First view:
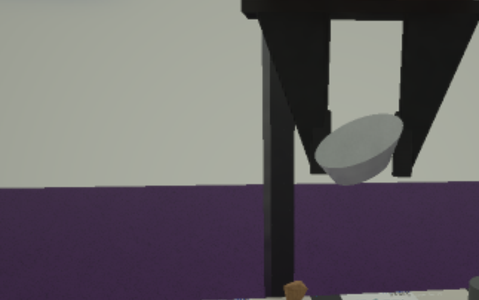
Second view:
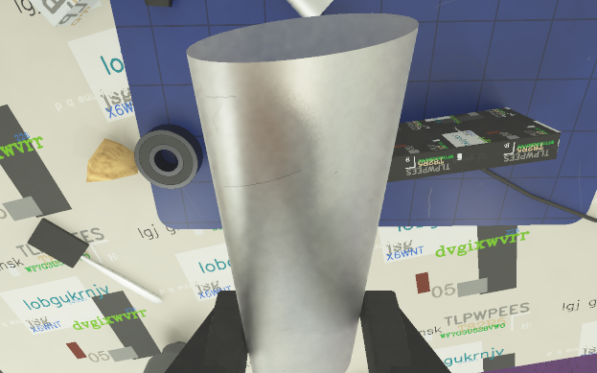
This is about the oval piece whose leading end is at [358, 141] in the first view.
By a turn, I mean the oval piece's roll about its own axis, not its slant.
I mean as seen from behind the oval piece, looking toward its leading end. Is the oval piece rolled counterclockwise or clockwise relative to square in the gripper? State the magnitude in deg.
25.5° clockwise

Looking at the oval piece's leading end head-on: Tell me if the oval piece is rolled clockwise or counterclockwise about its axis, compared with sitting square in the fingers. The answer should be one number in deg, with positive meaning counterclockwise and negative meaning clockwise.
25.5

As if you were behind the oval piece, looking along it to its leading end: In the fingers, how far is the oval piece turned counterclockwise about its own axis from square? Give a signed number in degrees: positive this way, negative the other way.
-25.5

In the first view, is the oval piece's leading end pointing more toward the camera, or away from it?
Toward
